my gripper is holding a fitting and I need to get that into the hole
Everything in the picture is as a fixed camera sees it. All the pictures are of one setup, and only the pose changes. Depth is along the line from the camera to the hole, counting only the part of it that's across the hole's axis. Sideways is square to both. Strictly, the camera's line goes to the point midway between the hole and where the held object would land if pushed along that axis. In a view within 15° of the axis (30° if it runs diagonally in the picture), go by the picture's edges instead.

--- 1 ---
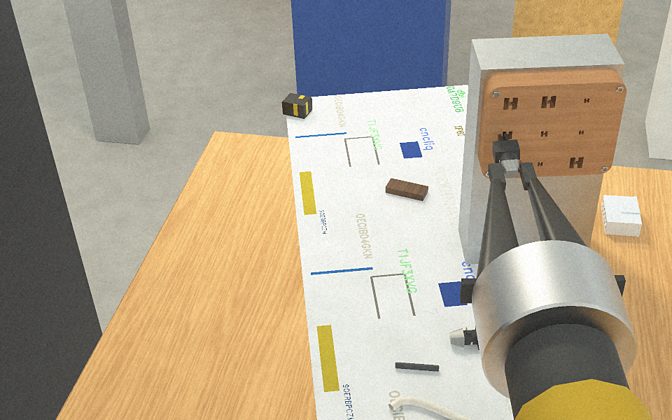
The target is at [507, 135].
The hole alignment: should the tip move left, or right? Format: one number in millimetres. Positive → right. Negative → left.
4

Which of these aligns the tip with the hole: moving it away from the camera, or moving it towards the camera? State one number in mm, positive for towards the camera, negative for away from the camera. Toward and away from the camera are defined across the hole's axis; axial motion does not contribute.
-2

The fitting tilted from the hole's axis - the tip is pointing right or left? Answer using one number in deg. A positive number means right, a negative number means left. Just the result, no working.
2
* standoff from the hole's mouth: 3 mm

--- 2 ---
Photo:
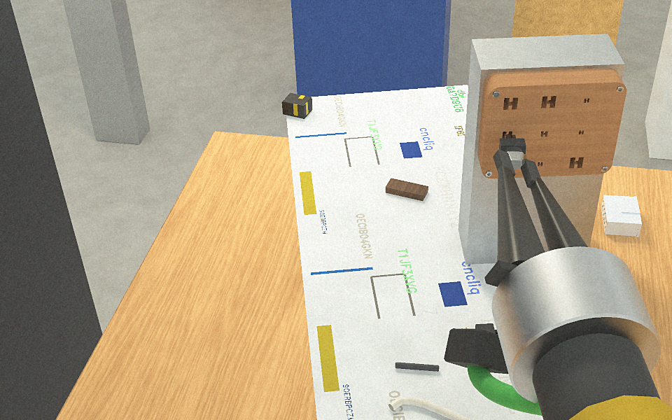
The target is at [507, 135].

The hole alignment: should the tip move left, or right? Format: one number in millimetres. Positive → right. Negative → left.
-1

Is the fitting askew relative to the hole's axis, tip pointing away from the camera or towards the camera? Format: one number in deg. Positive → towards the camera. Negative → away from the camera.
-13

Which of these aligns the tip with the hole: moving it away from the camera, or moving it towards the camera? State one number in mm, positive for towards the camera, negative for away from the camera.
2

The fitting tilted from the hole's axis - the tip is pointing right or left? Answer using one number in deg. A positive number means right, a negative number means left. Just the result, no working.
3
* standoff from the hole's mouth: 3 mm

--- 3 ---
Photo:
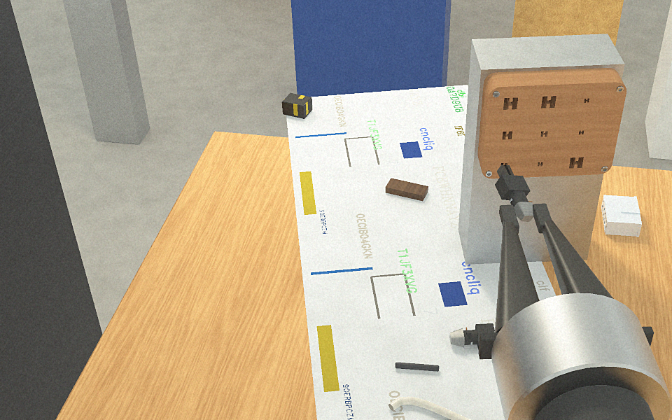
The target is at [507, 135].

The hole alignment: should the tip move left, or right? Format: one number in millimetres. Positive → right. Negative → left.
10

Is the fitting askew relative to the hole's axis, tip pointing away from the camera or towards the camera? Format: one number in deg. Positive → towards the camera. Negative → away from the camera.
17

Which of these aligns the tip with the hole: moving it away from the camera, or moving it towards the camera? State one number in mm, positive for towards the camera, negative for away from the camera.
-7

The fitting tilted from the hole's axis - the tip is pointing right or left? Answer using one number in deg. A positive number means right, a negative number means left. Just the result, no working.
-7
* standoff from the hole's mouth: 46 mm

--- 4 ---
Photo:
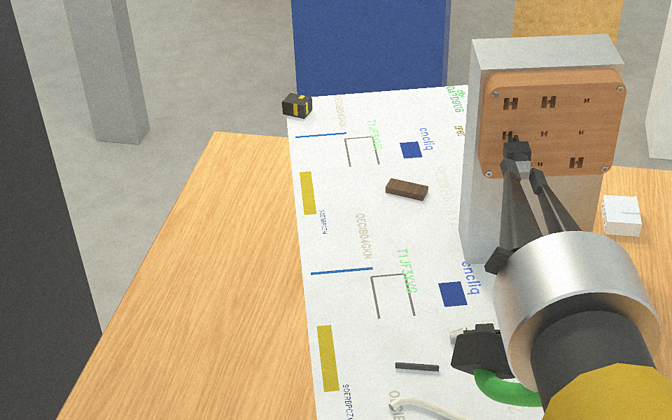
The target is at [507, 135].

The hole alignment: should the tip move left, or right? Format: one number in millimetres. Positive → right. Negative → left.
-3

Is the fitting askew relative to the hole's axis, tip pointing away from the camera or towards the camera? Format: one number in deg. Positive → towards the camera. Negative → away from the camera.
0

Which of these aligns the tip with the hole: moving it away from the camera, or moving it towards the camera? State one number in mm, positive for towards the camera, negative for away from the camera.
3

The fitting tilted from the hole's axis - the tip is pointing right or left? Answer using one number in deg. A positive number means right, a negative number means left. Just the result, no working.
0
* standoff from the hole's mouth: 2 mm

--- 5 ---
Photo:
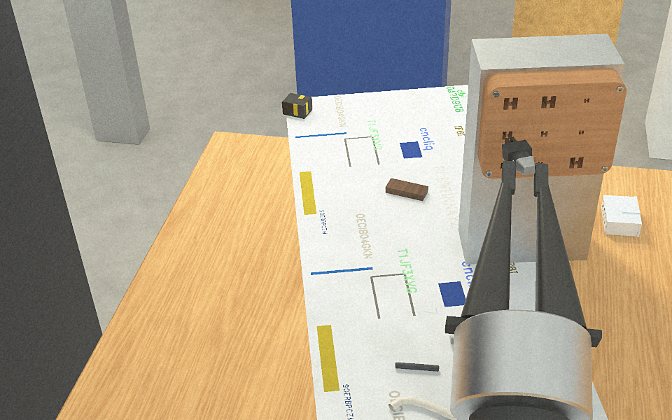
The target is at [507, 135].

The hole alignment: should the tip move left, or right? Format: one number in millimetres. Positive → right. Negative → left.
0

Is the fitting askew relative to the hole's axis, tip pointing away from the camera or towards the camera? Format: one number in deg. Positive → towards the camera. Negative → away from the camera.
-5

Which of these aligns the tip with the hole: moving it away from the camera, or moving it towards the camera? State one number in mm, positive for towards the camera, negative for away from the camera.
0

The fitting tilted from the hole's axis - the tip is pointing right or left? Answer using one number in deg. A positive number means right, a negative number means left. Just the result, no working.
-9
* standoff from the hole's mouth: 8 mm

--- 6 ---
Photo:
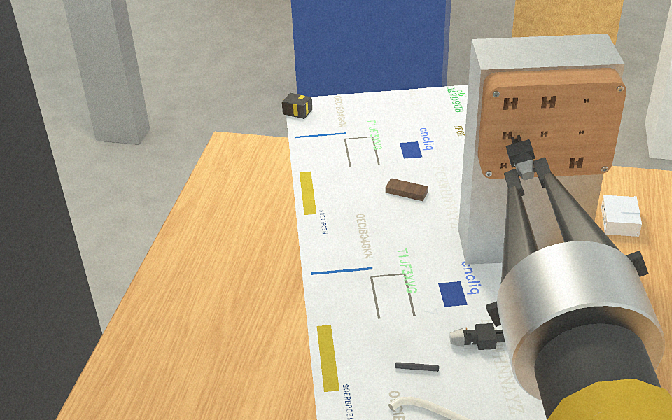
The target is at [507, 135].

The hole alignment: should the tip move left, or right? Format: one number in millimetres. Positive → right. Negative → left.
-5

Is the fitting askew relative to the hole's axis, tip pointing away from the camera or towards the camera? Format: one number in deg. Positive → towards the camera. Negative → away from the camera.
0

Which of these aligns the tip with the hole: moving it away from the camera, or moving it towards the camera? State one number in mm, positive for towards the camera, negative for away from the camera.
6

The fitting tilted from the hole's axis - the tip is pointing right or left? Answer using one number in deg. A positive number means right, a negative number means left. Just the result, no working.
0
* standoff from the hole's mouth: 0 mm

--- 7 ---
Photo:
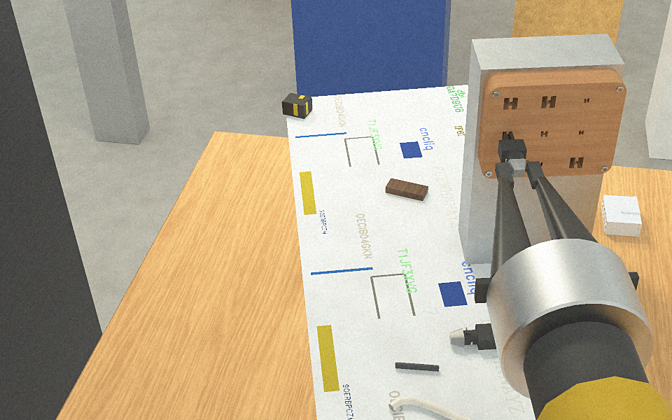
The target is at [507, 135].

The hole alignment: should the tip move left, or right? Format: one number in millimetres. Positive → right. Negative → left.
0

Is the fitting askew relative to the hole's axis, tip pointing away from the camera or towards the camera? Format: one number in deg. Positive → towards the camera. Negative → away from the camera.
0

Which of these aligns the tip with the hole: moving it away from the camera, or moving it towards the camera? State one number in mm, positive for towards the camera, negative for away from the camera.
0

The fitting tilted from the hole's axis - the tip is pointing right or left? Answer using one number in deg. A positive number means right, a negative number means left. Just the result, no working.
0
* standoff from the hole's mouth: 2 mm

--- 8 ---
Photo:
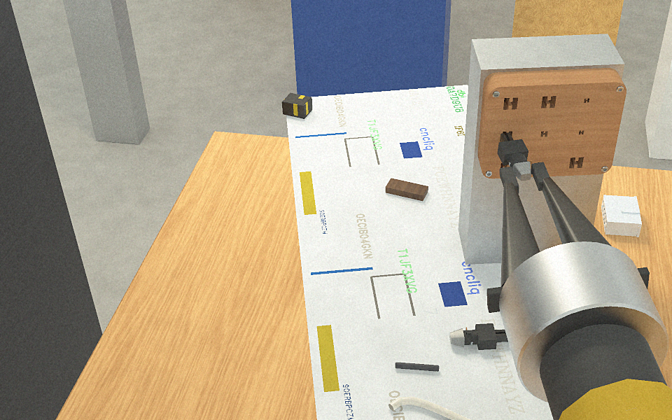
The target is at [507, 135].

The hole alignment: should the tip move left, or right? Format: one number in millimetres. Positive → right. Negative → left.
2

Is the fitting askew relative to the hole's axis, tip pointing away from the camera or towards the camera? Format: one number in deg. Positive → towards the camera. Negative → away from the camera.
9

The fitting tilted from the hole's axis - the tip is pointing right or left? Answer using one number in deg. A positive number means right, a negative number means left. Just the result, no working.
-7
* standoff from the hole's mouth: 1 mm
